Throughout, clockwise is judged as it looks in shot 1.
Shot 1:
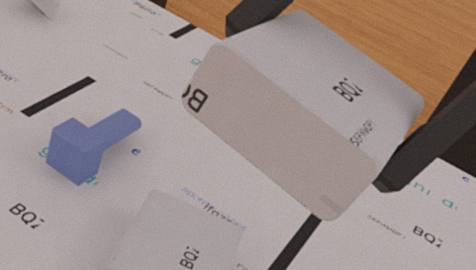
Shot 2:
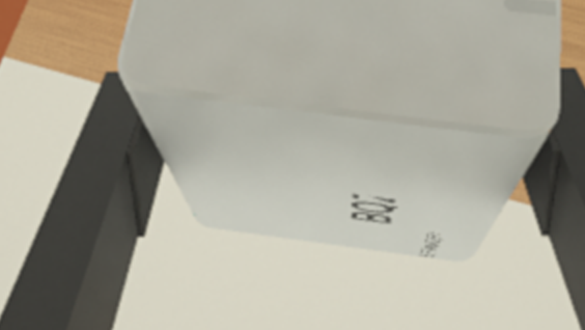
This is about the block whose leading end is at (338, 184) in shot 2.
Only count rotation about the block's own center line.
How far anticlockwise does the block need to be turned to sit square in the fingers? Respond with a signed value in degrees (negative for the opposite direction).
-8

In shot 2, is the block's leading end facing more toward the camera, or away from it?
away
